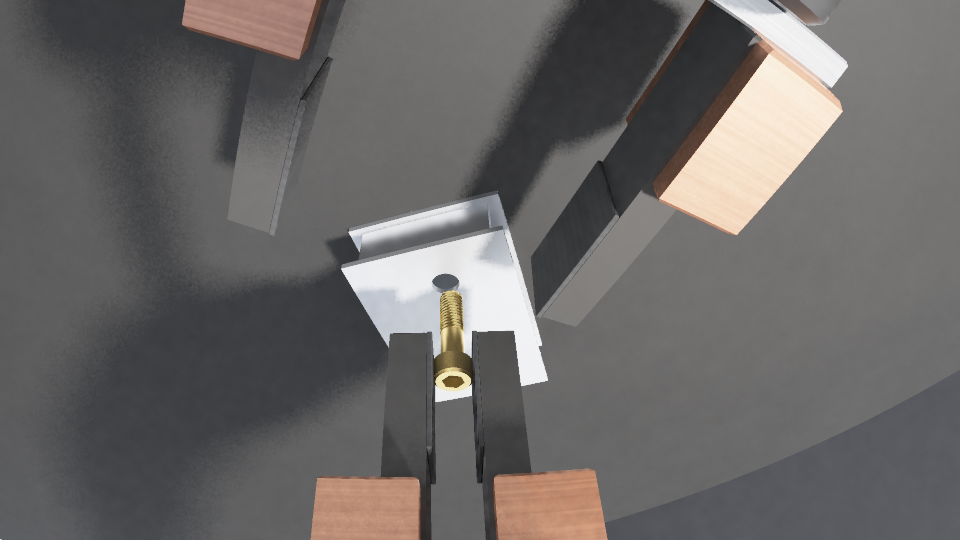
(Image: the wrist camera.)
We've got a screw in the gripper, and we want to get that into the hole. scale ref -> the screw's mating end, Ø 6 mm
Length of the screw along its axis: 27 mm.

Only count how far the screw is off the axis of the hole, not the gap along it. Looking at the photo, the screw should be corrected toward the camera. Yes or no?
Yes

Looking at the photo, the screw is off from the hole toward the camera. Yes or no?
No

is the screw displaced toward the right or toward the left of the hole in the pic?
toward the right
